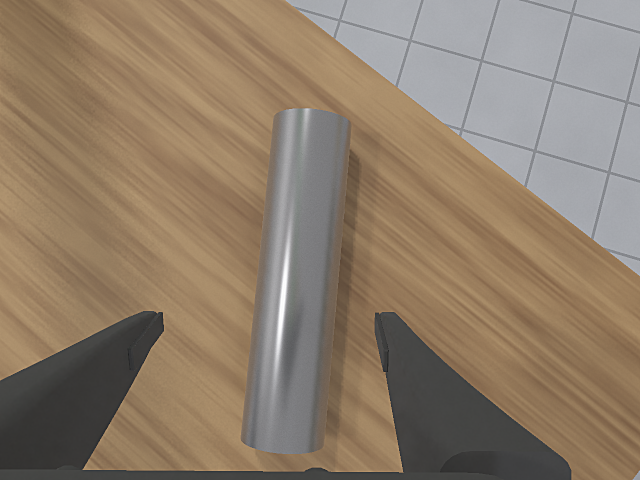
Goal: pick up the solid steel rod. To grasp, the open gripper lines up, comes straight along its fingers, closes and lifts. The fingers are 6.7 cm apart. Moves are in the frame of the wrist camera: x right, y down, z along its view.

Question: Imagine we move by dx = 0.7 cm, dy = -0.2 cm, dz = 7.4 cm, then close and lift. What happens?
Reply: It slips out of the fingers as they lift.

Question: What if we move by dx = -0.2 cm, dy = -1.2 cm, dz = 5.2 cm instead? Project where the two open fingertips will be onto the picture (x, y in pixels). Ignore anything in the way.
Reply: (197, 271) and (356, 272)

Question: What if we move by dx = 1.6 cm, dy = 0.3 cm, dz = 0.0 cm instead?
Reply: (214, 329) and (425, 329)

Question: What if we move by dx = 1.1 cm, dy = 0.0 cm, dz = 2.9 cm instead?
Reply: (216, 309) and (395, 309)

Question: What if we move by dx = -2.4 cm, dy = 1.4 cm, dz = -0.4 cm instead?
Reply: (83, 369) and (299, 370)

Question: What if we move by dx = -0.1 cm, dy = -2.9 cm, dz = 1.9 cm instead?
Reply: (176, 231) and (365, 231)

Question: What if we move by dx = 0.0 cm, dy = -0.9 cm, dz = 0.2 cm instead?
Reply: (165, 291) and (373, 291)

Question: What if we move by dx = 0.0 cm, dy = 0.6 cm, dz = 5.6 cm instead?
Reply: (203, 314) and (360, 314)
